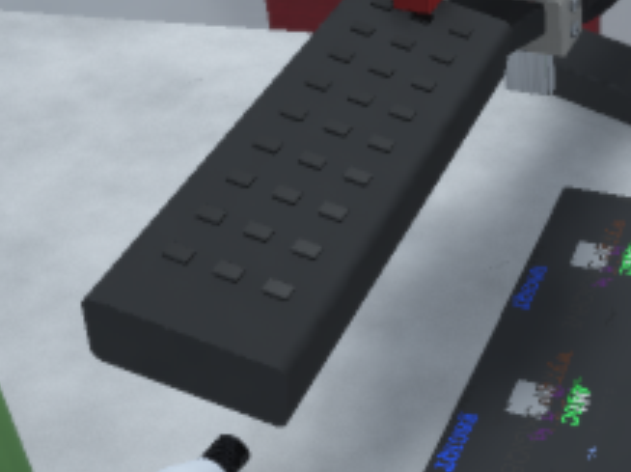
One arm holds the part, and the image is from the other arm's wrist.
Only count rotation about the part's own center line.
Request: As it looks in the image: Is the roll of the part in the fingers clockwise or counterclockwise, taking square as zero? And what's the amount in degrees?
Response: clockwise, 14°
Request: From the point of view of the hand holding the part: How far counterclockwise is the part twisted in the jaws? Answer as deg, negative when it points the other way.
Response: +14
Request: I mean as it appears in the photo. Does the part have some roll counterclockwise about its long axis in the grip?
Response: no
